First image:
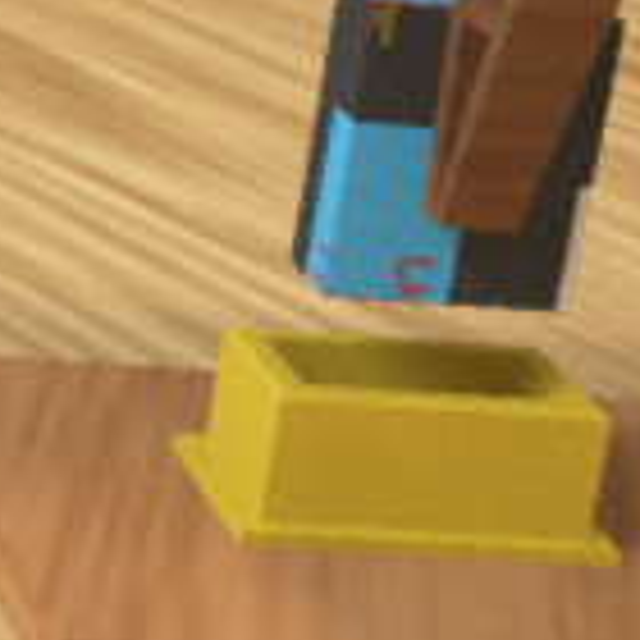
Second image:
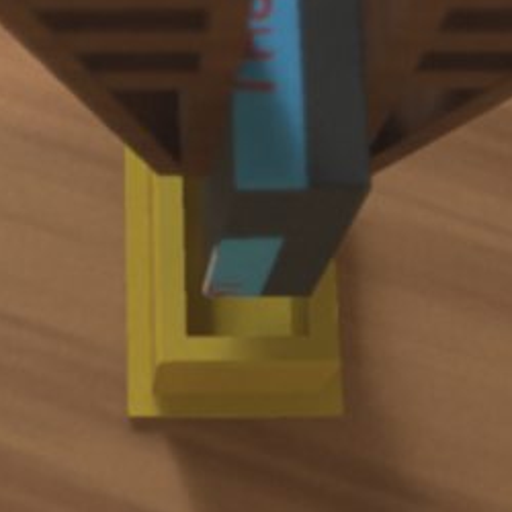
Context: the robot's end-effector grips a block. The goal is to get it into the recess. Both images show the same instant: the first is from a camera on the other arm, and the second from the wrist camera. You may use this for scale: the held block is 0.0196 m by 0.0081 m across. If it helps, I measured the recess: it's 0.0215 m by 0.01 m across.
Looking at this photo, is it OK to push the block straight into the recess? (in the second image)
Yes. It's lined up and straight, so slide it straight in.
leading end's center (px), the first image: (426, 287)
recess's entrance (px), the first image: (415, 369)
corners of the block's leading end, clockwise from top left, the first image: (289, 261), (527, 278), (566, 314), (321, 297)
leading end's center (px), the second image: (252, 176)
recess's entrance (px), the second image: (243, 210)
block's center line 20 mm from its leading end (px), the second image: (289, 61)
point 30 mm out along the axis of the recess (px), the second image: (296, 43)
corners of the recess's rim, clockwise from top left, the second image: (179, 90), (297, 90), (309, 336), (185, 336)
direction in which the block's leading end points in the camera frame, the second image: [-0.01, 0.25, 0.97]
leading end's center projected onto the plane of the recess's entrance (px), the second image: (243, 206)
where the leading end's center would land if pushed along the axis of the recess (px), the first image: (411, 368)

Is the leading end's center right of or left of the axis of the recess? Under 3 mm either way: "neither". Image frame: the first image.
neither

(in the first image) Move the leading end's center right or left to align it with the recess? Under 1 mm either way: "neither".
neither
